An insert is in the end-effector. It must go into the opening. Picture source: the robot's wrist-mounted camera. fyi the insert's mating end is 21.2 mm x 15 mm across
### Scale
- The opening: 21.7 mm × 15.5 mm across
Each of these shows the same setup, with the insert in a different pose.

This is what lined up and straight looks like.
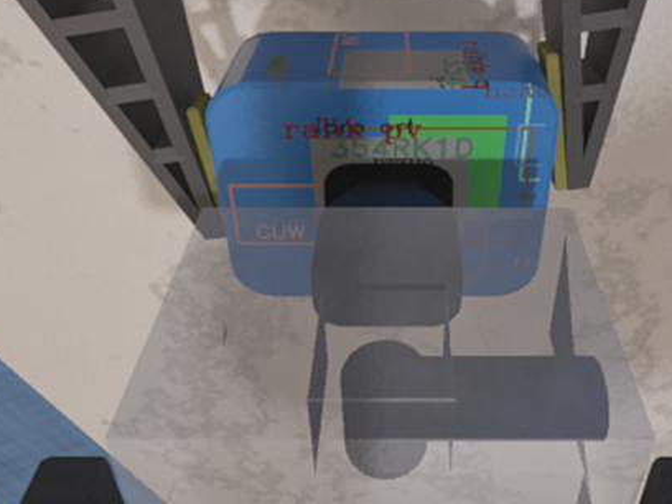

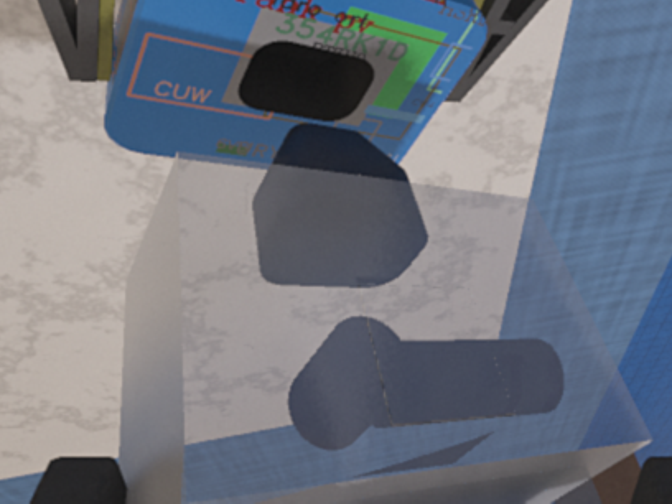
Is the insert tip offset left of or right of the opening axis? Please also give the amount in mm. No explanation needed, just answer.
Left, 0.2 mm
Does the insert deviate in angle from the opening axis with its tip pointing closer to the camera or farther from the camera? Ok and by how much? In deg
0°
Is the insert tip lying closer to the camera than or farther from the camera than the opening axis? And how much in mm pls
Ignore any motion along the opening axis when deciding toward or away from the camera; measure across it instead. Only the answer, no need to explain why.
Closer, 0.1 mm
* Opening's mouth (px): (307, 84)

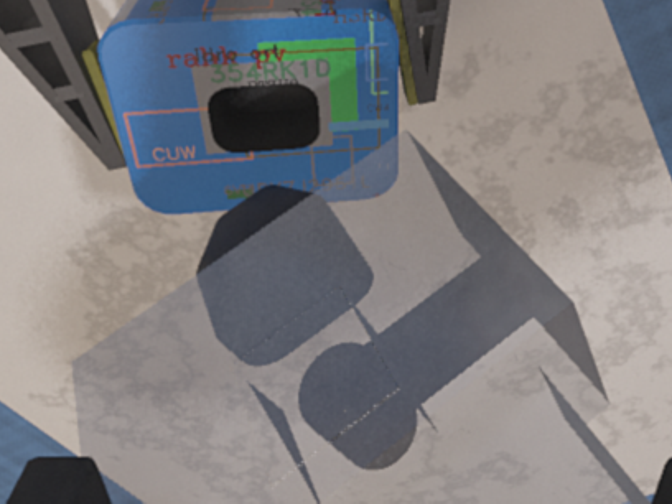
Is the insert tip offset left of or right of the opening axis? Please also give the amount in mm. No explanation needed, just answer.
Right, 0.1 mm
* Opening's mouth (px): (265, 119)

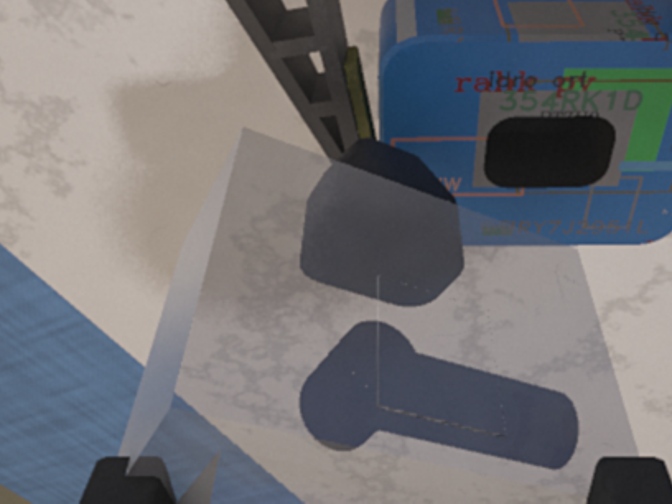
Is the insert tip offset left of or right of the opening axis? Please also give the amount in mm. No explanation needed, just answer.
Left, 27.2 mm
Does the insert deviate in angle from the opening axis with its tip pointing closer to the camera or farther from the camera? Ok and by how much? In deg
Closer, 5°
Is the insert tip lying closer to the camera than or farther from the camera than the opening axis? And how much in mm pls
Closer, 7.1 mm
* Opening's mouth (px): (548, 153)

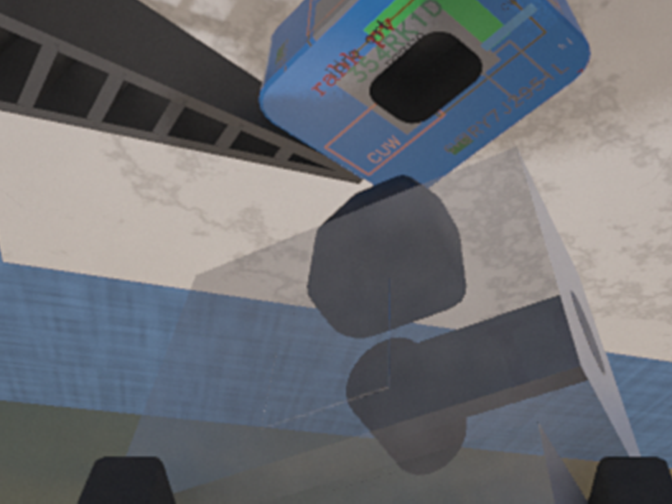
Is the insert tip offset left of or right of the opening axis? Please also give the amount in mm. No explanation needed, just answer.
Left, 8.8 mm
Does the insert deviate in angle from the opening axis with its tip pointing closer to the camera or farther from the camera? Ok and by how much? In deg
Farther, 10°
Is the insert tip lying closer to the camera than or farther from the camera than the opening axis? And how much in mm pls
Farther, 4.9 mm
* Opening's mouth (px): (425, 80)

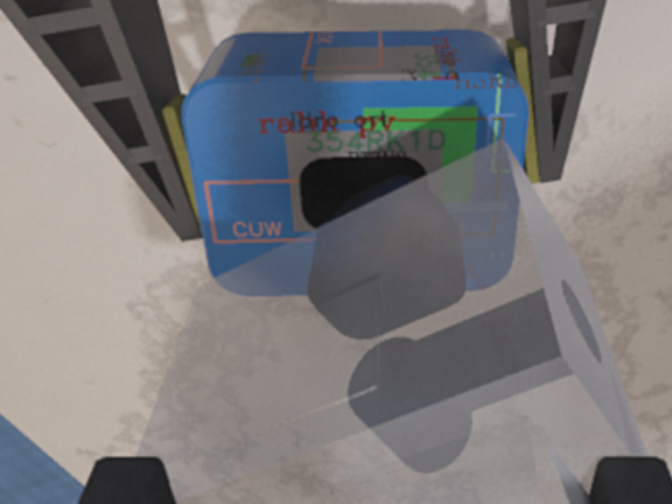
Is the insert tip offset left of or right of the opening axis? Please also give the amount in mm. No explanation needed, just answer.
Right, 4.1 mm
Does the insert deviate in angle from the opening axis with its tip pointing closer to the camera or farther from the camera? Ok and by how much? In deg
Closer, 3°
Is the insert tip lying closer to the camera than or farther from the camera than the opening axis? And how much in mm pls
0.0 mm
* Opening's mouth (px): (364, 195)

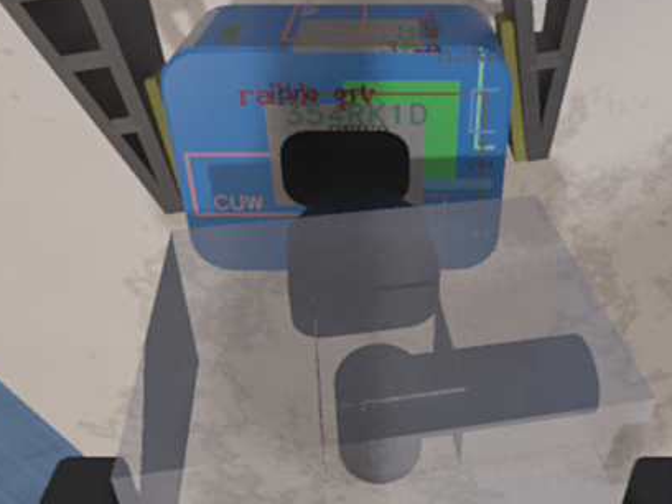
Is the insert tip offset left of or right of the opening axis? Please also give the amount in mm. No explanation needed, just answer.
Right, 1.9 mm
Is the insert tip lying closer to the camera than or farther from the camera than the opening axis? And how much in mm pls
Farther, 5.4 mm
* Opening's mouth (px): (345, 169)
